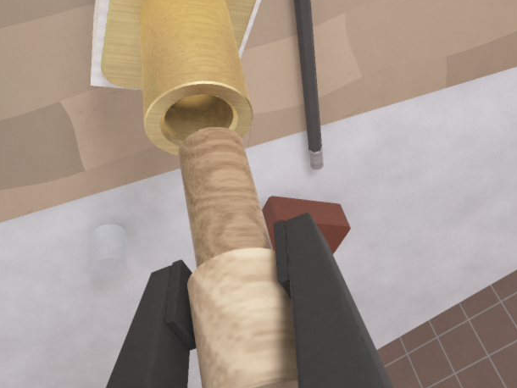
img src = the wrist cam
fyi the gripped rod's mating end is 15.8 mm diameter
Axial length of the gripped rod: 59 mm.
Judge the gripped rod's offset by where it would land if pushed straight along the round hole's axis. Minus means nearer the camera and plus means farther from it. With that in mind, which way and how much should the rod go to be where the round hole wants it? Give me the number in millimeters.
-2.3 mm

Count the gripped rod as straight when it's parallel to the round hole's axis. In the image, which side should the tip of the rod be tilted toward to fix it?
Right

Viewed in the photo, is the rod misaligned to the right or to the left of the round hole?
Right

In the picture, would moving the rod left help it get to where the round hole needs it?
Yes
